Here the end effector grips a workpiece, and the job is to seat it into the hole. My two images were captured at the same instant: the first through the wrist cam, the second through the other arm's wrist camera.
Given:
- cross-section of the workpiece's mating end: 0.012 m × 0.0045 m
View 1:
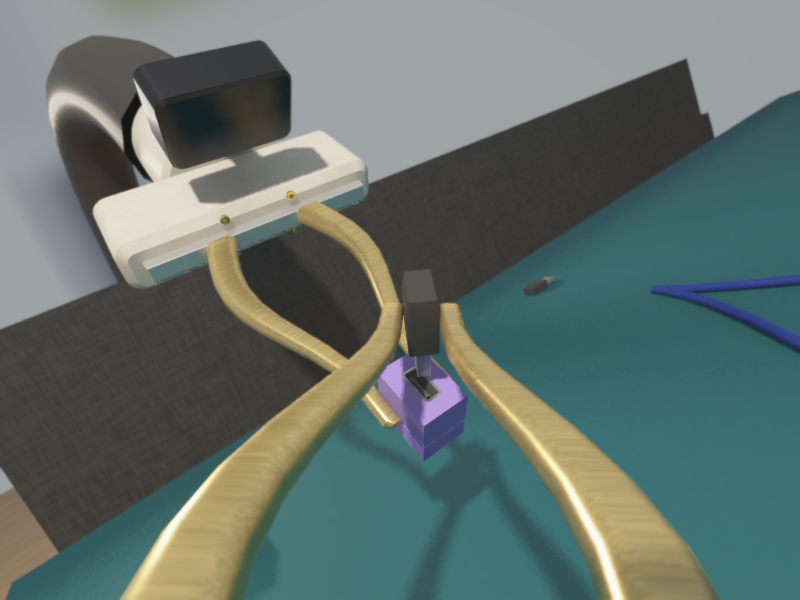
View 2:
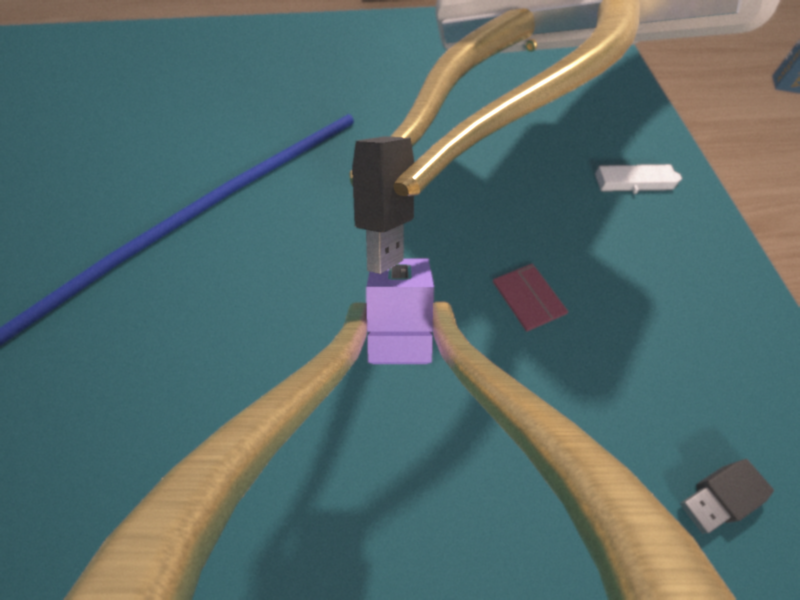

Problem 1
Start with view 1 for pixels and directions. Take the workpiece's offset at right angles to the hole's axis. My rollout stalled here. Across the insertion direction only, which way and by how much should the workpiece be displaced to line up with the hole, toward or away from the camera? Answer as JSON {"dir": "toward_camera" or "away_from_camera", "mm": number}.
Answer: {"dir": "toward_camera", "mm": 6.1}

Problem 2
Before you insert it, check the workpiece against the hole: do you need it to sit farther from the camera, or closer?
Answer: Closer

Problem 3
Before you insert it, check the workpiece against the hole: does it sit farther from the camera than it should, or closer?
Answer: Farther

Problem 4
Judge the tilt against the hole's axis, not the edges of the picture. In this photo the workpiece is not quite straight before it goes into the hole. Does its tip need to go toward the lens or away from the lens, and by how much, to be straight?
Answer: Away from the lens, 2°

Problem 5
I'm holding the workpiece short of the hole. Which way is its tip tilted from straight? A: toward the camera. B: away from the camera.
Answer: A

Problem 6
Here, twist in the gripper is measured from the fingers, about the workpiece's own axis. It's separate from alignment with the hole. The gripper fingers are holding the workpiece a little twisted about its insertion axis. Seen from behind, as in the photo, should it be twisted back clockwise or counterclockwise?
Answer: Clockwise

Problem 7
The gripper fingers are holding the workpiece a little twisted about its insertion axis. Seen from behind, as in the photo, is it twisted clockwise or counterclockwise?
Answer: Counterclockwise

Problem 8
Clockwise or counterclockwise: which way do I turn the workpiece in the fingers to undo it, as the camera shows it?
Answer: clockwise

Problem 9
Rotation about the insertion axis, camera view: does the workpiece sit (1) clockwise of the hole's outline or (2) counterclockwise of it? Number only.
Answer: 1

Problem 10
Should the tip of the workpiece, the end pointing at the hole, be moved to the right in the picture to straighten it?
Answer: No

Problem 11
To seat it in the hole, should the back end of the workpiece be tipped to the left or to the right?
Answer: right
